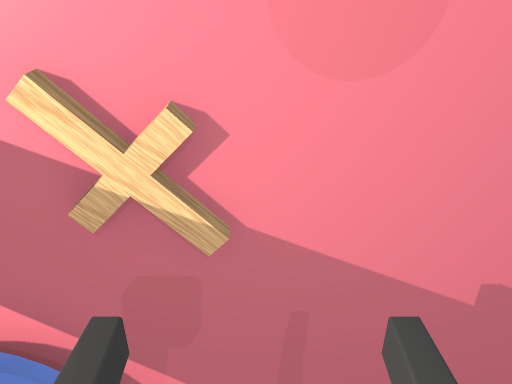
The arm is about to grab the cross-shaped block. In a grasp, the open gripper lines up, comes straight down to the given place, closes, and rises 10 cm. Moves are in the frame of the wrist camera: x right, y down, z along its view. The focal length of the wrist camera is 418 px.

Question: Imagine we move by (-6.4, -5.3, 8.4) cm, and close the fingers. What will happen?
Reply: It's held firmly, and lifts cleanly.

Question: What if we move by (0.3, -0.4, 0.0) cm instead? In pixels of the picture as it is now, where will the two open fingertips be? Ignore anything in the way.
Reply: (137, 322) and (396, 321)

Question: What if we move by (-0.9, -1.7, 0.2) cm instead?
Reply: (100, 279) and (355, 279)

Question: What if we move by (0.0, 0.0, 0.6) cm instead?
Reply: (131, 330) and (379, 330)
